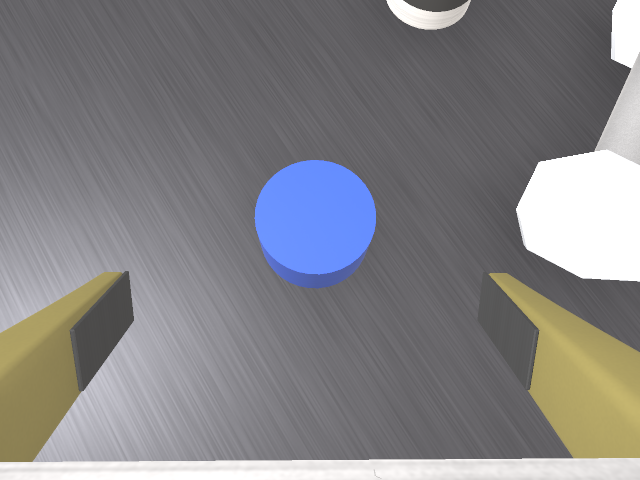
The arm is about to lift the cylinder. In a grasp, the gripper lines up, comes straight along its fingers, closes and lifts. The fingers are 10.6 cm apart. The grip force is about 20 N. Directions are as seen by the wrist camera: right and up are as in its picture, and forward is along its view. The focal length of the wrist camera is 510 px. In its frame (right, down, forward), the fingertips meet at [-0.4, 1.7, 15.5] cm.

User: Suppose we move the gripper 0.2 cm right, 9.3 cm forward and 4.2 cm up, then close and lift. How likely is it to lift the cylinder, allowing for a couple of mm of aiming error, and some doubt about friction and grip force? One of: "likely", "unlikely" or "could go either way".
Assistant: likely

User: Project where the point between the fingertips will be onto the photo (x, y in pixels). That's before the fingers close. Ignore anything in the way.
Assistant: [316, 189]

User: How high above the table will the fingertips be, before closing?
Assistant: 2.7 cm
